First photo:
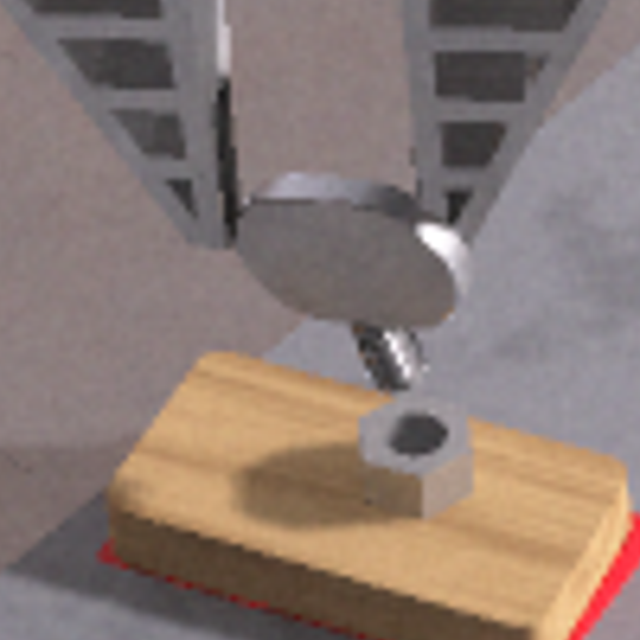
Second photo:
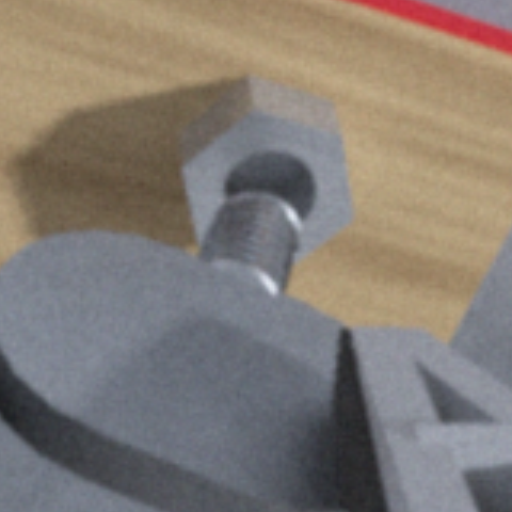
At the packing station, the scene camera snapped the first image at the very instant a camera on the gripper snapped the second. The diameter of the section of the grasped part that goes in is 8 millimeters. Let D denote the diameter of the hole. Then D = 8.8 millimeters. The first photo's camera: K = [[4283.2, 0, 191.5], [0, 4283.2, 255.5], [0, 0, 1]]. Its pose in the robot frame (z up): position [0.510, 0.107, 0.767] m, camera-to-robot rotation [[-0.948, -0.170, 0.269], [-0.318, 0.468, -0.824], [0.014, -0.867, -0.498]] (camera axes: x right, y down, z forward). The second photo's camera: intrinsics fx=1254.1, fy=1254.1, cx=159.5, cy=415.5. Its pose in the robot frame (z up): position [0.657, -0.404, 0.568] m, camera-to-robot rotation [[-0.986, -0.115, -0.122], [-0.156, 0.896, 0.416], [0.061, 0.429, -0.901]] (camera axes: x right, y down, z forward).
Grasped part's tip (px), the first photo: x=399, y=373
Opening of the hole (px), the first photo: x=414, y=434
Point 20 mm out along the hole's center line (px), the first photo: x=408, y=324
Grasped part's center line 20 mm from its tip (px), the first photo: x=356, y=267
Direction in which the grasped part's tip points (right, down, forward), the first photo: [0.32, 0.72, 0.62]
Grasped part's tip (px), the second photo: x=256, y=230
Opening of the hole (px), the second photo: x=269, y=194
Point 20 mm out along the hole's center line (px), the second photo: x=286, y=306
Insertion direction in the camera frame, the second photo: [0.00, -0.60, 0.80]
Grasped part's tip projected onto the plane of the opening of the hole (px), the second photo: x=250, y=180
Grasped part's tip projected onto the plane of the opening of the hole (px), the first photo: x=402, y=426

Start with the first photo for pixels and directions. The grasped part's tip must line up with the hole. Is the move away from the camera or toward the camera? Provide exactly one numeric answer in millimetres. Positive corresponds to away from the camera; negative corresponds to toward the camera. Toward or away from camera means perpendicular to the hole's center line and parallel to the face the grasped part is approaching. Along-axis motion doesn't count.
-1.7

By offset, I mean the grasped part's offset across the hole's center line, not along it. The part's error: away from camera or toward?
Away from the camera.

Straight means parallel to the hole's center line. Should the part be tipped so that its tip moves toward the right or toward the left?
Its tip should move toward the left.

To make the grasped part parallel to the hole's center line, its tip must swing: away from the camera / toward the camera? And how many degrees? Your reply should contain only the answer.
0 degrees
